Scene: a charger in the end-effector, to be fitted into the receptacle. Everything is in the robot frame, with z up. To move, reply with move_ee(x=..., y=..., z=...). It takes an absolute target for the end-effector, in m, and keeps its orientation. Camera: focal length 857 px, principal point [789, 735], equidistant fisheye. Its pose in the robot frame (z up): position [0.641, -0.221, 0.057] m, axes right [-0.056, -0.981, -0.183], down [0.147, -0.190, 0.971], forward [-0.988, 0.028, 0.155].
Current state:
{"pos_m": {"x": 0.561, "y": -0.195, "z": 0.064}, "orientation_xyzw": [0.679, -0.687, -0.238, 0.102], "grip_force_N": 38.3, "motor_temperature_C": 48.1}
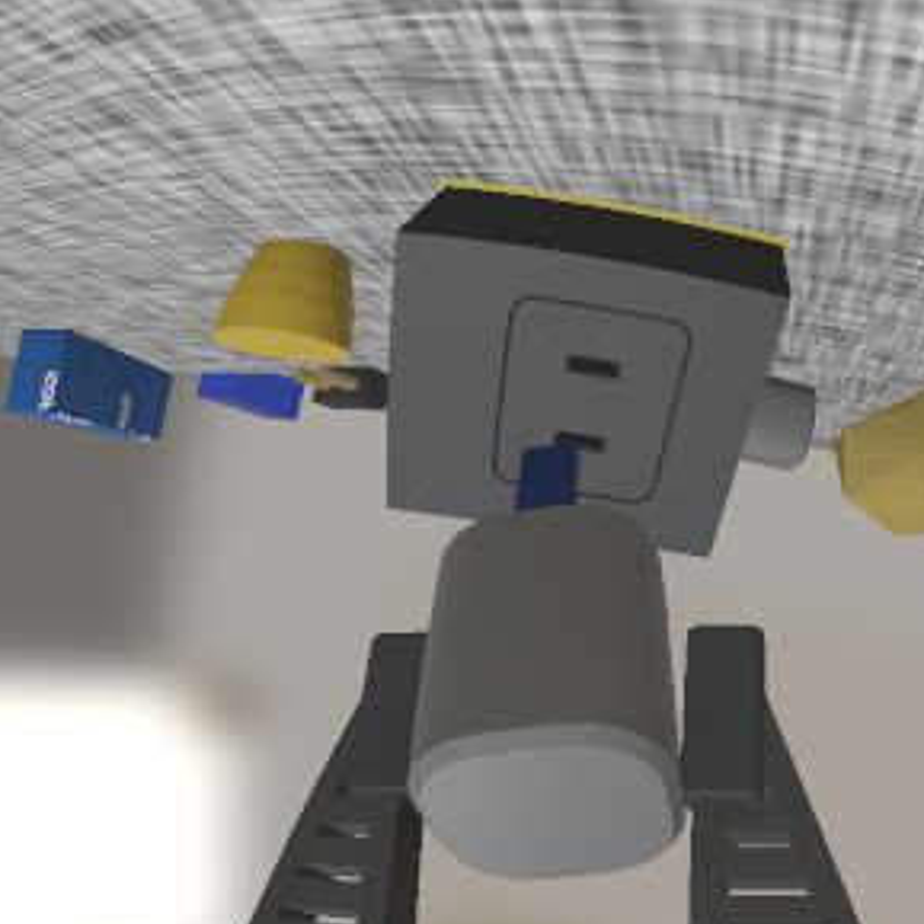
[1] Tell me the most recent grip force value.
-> 38.3 N

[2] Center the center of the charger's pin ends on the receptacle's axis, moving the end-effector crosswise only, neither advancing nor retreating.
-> move_ee(x=0.559, y=-0.194, z=0.067)
